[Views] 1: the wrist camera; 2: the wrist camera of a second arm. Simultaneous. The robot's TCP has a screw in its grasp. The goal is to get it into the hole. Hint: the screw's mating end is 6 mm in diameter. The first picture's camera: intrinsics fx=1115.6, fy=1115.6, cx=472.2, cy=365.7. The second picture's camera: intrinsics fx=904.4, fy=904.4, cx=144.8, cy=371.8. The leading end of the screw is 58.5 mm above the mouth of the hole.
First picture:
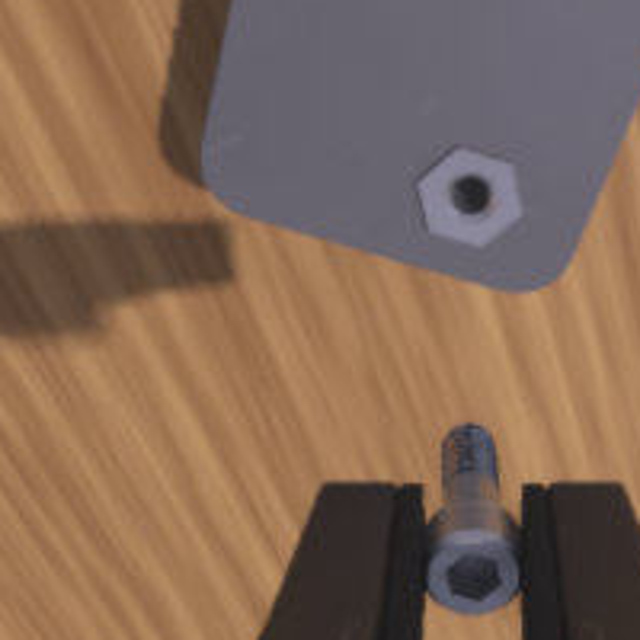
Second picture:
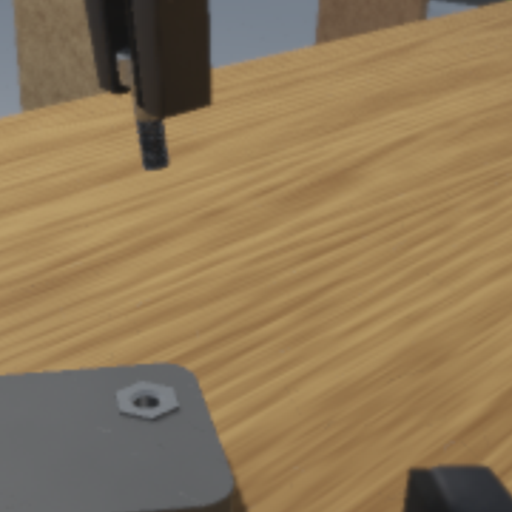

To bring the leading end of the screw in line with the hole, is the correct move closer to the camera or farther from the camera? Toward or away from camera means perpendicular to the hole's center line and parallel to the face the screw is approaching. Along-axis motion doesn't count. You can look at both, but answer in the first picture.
closer

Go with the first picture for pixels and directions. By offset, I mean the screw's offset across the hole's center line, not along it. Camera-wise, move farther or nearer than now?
Nearer

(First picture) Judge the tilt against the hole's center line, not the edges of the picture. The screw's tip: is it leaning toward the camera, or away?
away

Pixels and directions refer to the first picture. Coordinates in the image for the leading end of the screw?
(468, 445)

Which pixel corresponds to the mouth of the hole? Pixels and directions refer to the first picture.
(470, 198)

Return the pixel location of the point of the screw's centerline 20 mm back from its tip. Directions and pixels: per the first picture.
(472, 549)

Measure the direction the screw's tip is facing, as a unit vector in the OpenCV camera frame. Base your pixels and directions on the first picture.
[-0.02, -0.41, 0.91]

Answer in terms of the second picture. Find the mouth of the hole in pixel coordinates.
(146, 399)

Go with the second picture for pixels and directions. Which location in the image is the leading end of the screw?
(156, 166)

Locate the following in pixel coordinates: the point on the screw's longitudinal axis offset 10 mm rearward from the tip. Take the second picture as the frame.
(149, 120)

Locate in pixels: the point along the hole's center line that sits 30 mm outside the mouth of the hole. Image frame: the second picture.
(146, 289)

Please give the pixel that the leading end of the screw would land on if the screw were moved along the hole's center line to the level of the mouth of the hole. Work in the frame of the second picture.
(155, 396)

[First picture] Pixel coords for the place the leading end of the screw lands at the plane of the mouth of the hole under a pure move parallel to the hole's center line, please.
(469, 212)

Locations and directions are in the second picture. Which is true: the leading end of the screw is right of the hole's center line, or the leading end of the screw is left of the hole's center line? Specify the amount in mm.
right, 2 mm

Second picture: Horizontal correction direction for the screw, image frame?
left

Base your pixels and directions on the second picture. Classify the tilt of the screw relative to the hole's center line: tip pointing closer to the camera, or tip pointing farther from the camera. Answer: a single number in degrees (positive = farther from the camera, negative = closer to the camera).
3

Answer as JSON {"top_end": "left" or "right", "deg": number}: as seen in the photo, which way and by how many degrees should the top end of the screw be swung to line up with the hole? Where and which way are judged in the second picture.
{"top_end": "right", "deg": 8}

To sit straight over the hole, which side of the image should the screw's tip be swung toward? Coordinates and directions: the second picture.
Left

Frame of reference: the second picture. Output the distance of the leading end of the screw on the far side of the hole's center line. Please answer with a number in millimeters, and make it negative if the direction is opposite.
1

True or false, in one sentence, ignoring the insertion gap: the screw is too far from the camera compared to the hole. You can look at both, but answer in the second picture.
True, it is too far from the camera.
